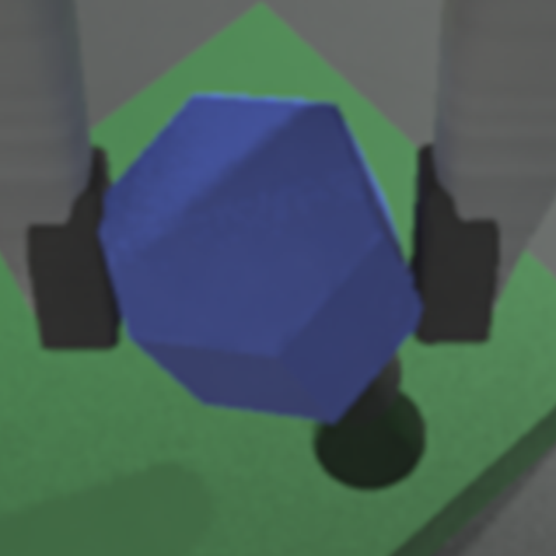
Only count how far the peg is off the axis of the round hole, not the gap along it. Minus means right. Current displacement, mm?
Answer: 2 mm

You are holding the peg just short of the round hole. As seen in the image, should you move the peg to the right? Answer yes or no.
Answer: Yes

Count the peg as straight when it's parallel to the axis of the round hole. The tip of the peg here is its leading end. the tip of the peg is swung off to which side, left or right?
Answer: right

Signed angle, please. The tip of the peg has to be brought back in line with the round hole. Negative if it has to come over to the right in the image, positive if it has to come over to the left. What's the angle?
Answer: 15°

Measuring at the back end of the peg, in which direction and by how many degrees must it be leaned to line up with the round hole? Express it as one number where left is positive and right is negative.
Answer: -15°

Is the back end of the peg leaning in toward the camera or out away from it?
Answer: toward

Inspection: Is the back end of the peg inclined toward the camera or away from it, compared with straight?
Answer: The back end is inclined 2° toward the camera.
